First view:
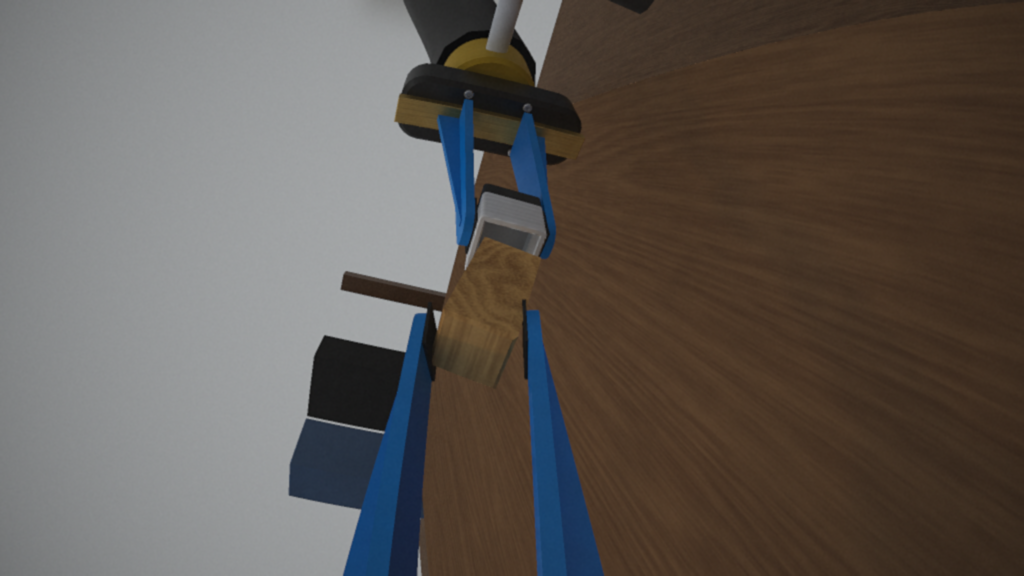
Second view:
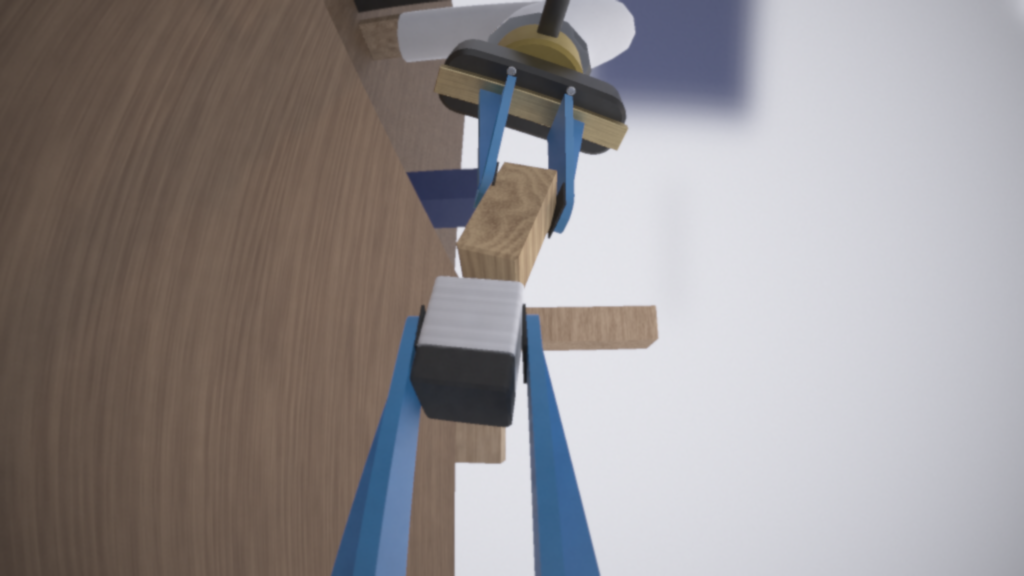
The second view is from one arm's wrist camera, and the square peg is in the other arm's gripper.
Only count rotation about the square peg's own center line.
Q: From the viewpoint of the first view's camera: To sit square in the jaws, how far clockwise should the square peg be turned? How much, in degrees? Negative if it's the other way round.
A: -19
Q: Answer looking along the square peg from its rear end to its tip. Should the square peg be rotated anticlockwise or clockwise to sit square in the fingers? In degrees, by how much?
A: anticlockwise, 19°
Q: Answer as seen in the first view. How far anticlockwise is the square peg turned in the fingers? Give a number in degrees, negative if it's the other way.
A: -19
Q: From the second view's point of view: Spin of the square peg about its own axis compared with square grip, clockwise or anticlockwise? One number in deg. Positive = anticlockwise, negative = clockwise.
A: 19
